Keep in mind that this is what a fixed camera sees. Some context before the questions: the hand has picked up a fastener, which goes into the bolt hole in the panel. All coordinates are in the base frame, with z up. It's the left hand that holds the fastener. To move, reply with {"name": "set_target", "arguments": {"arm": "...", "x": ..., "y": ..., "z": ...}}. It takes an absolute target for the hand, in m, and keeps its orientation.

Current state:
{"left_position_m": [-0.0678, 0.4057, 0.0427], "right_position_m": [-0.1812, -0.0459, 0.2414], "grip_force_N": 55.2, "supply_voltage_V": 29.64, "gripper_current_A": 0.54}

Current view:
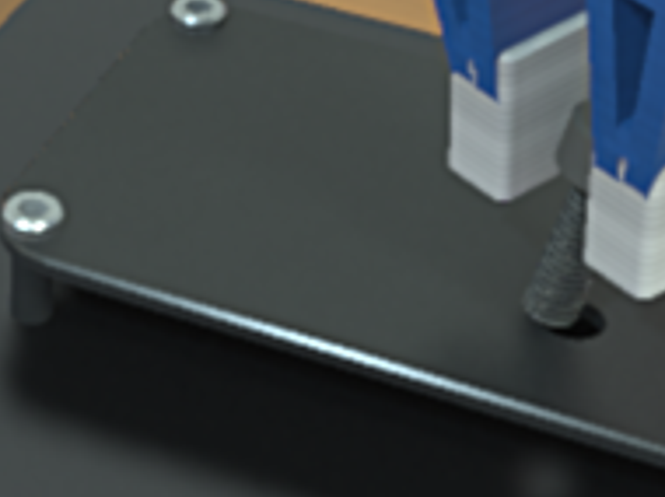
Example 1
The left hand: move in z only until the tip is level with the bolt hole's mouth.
{"name": "set_target", "arguments": {"arm": "left", "x": -0.0678, "y": 0.4057, "z": 0.0421}}
